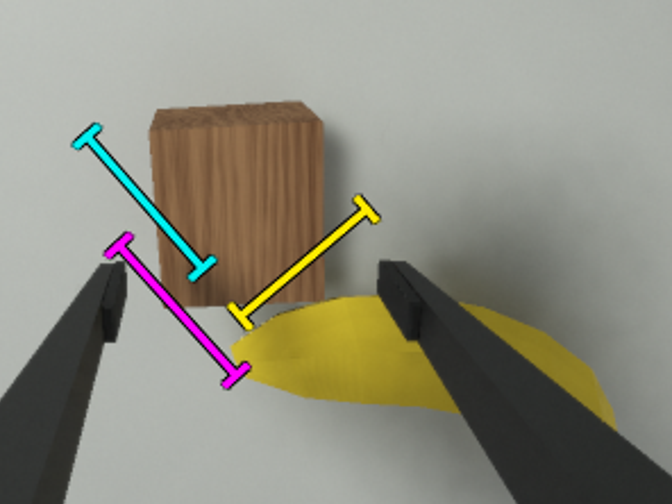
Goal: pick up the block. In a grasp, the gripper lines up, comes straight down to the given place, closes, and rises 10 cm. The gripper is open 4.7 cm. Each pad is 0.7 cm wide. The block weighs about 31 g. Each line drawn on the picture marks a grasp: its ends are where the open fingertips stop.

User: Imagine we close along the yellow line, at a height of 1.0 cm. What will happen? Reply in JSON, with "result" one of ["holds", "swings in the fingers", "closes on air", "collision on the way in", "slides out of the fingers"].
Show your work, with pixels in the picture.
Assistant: Open fingertips: (240, 316) and (366, 209)
Way in: clear.
The fingers overlap it by 1.7 cm from their tips.
They meet a corner or a slope.
That's too steep for friction to hold.
Answer: {"result": "slides out of the fingers"}
